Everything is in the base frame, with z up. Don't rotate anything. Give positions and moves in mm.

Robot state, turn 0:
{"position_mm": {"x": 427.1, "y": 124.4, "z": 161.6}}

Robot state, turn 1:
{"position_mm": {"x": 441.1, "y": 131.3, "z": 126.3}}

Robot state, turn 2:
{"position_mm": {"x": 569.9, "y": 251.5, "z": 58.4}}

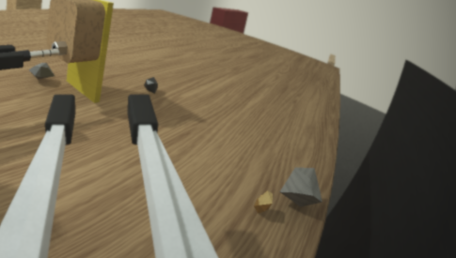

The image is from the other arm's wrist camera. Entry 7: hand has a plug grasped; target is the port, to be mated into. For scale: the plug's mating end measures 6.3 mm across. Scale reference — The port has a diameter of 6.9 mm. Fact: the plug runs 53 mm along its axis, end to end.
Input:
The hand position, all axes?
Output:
{"x": 569.9, "y": 251.5, "z": 58.4}
